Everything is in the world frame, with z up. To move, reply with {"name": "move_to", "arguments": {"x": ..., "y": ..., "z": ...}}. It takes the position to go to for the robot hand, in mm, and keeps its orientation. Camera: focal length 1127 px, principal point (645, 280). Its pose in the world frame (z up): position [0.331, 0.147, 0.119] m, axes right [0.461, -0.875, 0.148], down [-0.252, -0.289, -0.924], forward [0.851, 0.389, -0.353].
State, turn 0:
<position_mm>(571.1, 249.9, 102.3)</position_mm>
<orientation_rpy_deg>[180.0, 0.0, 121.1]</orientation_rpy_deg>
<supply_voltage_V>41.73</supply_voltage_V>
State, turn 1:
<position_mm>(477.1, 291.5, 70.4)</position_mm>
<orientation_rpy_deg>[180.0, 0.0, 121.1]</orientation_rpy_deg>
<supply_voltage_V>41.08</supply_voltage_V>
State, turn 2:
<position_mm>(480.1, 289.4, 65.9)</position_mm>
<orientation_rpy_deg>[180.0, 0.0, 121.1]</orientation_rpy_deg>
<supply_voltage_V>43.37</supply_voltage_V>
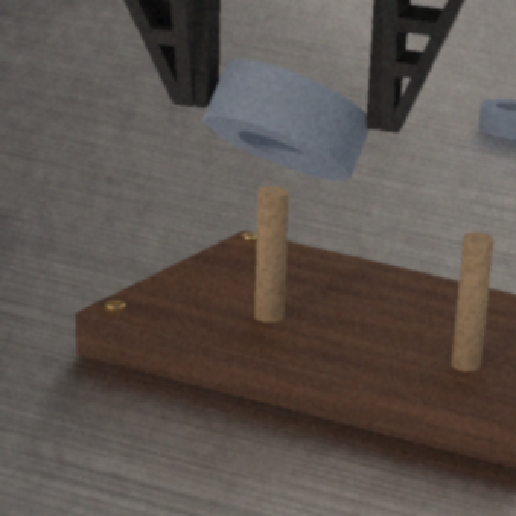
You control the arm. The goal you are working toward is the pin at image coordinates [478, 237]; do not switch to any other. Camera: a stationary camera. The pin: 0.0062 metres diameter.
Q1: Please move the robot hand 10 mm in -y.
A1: {"name": "move_to", "arguments": {"x": 480.1, "y": 279.4, "z": 65.9}}
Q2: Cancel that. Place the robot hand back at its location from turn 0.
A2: {"name": "move_to", "arguments": {"x": 571.1, "y": 249.9, "z": 102.3}}
